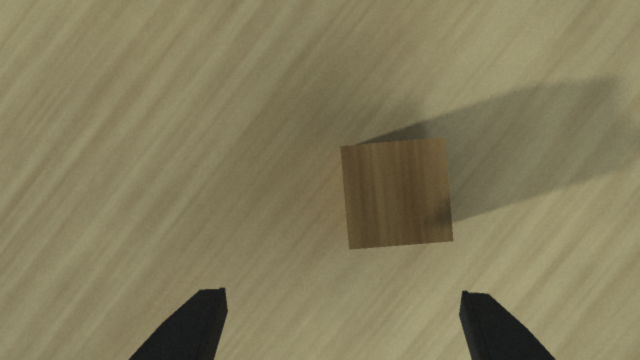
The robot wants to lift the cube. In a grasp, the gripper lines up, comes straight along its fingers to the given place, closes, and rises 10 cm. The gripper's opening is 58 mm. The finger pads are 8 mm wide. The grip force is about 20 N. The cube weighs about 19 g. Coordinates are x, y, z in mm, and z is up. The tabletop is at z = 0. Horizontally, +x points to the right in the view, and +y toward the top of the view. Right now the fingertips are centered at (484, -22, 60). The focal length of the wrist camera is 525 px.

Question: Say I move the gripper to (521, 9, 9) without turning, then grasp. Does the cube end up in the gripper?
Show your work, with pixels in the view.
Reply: Open fingertips: (365, 171) and (536, 171)
Their height above the table: 9 mm
Way in: a finger hits the cube at (367, 220).
Answer: No

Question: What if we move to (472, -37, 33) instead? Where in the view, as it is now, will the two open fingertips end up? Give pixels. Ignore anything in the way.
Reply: (207, 325) and (399, 328)

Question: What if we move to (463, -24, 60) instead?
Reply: (144, 306) and (374, 310)
